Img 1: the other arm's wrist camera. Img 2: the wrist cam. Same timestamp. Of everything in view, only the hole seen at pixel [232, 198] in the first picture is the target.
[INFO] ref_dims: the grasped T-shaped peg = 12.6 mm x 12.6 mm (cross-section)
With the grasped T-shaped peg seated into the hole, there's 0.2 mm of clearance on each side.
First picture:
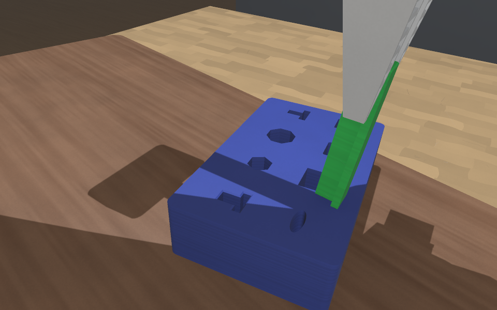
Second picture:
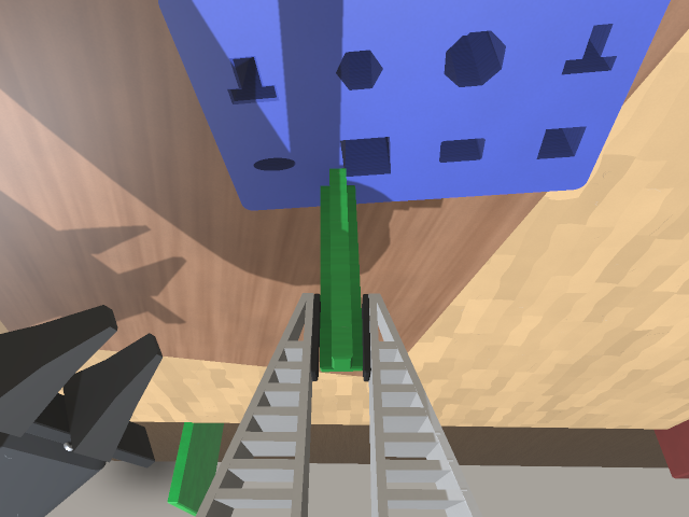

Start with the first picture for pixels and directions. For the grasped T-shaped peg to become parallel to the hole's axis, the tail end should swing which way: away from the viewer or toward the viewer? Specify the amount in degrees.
0.3 deg away
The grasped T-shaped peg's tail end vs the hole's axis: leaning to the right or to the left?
right
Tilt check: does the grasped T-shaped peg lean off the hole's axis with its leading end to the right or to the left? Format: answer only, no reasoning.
left
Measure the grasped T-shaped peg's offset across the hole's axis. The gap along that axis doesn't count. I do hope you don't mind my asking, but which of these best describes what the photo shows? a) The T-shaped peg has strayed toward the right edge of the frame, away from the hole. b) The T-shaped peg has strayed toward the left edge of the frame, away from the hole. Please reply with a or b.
a
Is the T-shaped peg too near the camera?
No
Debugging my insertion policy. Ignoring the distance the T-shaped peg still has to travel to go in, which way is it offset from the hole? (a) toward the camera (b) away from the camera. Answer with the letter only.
b
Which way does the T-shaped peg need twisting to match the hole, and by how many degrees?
Counterclockwise, 6.4°
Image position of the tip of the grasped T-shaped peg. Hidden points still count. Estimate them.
(329, 196)
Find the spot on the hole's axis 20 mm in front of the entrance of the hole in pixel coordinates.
(233, 163)
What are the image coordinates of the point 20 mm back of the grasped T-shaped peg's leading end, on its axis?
(341, 162)
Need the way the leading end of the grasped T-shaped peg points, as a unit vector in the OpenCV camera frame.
[-0.15, 0.80, 0.58]
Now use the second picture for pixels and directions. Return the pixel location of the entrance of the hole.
(249, 80)
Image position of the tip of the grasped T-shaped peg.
(337, 179)
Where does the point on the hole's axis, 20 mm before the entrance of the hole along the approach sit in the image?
(239, 124)
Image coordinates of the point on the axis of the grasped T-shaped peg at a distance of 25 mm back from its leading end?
(339, 238)
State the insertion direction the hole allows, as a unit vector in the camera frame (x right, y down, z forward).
[0.01, -0.81, 0.59]
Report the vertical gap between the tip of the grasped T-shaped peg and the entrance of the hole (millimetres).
0.9
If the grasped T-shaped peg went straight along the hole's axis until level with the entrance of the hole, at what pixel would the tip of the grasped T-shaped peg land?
(337, 177)
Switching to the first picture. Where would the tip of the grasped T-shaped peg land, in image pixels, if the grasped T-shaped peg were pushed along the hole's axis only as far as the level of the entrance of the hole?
(328, 198)
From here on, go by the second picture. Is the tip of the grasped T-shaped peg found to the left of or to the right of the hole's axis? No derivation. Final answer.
right
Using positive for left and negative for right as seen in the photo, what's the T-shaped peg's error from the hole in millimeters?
-30.9 mm
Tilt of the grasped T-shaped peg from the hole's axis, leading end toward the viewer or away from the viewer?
toward
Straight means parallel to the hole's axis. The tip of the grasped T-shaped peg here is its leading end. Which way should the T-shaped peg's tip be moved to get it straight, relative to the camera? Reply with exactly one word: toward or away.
away
